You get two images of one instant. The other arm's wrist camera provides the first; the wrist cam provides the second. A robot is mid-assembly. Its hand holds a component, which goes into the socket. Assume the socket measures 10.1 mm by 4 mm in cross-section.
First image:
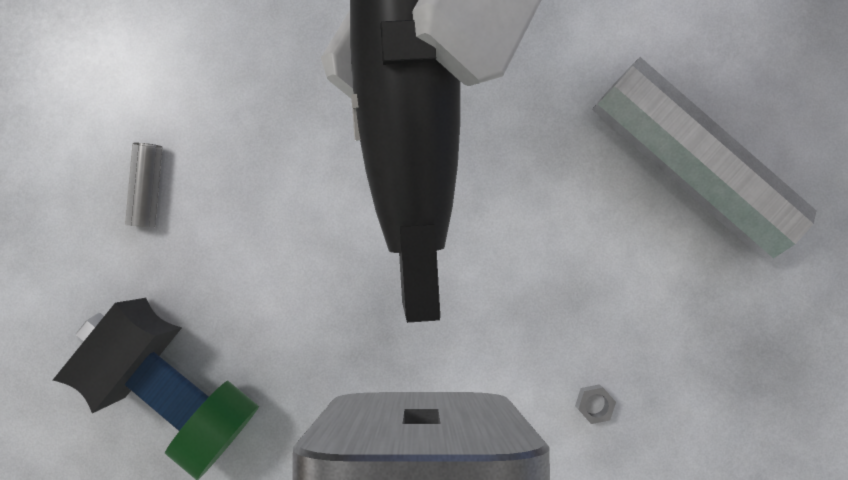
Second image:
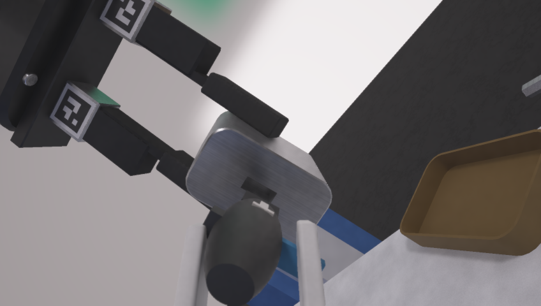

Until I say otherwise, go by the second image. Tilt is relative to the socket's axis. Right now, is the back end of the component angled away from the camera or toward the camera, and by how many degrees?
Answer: Toward the camera, 8 degrees
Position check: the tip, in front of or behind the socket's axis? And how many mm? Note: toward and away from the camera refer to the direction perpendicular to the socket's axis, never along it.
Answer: in front, 0.1 mm
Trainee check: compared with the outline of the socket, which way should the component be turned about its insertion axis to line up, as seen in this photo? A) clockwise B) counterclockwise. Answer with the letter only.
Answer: A
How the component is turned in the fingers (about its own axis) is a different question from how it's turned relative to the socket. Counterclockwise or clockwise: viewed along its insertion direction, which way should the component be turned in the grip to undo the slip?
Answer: It should be turned counterclockwise in the grip.
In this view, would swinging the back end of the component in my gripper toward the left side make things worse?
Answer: Yes
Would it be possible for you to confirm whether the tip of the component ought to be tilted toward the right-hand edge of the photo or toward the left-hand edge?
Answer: It ought to be tilted toward the left-hand edge.
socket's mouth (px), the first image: (421, 416)
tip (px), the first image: (420, 313)
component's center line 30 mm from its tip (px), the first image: (404, 44)
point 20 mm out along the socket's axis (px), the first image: (420, 238)
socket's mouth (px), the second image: (258, 190)
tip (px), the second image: (260, 204)
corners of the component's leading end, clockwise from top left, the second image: (247, 190), (278, 207), (272, 219), (241, 202)
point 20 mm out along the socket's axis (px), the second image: (260, 218)
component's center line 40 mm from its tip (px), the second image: (238, 263)
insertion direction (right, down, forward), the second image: [-0.05, -0.25, 0.97]
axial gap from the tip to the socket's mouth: 11.4 mm
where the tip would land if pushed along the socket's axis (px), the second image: (259, 190)
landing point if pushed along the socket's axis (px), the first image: (420, 416)
